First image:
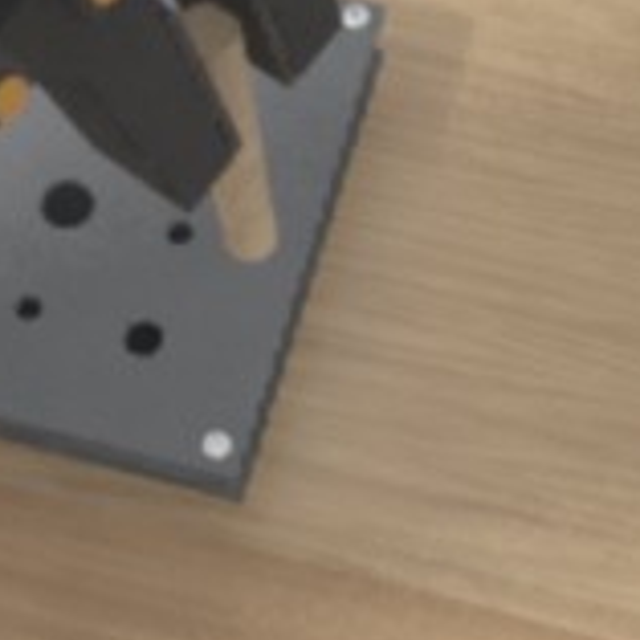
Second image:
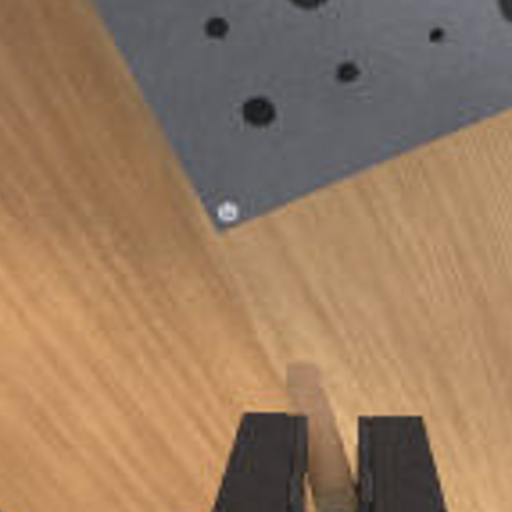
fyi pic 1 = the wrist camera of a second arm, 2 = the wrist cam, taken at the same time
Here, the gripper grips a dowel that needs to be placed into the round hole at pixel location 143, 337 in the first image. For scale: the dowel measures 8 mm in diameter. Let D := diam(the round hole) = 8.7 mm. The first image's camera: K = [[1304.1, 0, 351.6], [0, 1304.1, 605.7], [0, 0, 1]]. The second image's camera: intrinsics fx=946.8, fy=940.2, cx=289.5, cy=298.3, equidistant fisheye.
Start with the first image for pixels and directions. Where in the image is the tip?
x=251, y=239
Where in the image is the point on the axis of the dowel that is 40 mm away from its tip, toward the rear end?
x=212, y=53
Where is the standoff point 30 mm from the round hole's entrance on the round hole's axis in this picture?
x=118, y=267
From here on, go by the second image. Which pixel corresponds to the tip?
x=302, y=376
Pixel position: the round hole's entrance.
x=258, y=112
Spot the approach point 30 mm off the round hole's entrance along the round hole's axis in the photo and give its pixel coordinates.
x=266, y=154
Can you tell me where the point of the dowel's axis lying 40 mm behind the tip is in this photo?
x=333, y=490
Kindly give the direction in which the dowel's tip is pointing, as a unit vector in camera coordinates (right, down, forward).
[-0.13, -0.44, 0.89]
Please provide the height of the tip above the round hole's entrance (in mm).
73 mm
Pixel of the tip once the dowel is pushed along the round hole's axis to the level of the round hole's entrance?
x=274, y=226
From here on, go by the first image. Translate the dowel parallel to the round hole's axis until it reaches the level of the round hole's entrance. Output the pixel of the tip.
x=277, y=418
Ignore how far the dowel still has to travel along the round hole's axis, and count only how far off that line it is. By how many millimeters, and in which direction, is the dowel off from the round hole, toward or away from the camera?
25 mm toward the camera
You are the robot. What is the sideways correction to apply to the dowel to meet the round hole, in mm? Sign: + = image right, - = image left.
-23 mm
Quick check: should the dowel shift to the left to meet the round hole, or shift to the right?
It should shift to the left.
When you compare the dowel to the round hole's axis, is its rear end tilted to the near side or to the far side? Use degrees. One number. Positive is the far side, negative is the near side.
5
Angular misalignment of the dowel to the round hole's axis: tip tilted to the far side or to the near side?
near side
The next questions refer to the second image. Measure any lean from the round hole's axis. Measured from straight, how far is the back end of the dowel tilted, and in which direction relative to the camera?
4°, toward the camera
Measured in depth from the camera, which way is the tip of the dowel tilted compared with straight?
Away from the camera
